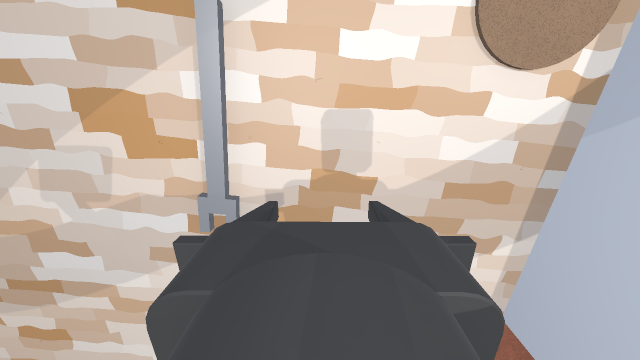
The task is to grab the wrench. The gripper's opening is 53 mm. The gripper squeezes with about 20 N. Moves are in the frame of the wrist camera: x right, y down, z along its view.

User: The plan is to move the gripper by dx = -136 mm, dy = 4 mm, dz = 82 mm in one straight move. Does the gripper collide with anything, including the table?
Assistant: Yes

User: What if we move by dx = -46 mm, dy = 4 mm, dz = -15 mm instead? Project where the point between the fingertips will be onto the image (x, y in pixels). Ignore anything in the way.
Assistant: [236, 220]

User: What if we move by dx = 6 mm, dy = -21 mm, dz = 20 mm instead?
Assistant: [332, 174]

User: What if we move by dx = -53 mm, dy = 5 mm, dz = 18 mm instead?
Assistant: [244, 213]

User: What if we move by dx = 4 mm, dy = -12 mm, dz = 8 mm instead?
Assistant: [329, 187]

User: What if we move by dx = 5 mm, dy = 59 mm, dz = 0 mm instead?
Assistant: [332, 308]

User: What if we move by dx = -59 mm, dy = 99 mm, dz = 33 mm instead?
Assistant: [241, 337]

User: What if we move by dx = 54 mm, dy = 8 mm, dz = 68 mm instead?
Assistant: [382, 208]
